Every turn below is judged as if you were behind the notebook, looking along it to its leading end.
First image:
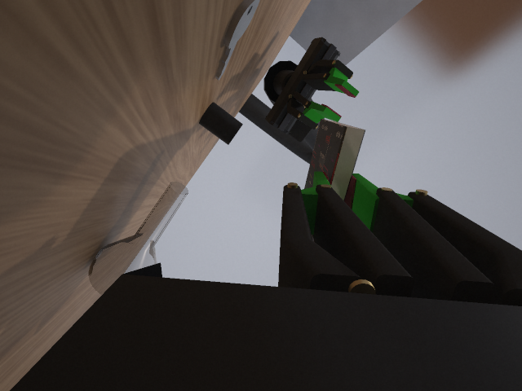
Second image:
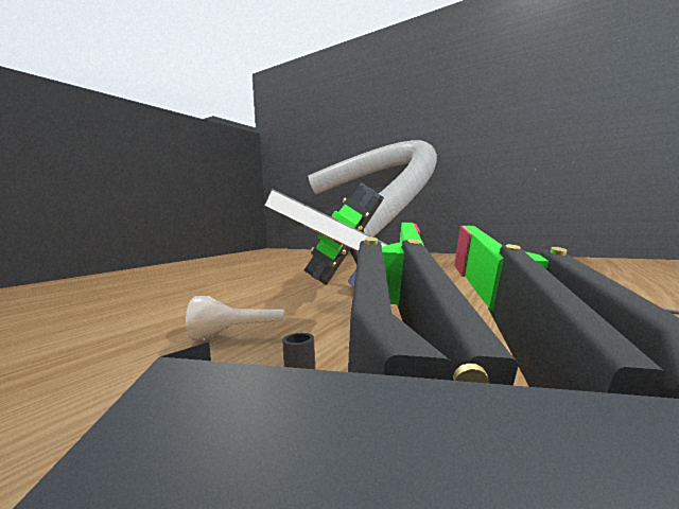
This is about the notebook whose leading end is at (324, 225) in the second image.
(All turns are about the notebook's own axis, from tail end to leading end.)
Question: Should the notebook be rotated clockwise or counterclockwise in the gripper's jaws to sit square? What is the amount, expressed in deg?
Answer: 8° counterclockwise
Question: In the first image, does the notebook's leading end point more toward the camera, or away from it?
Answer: away
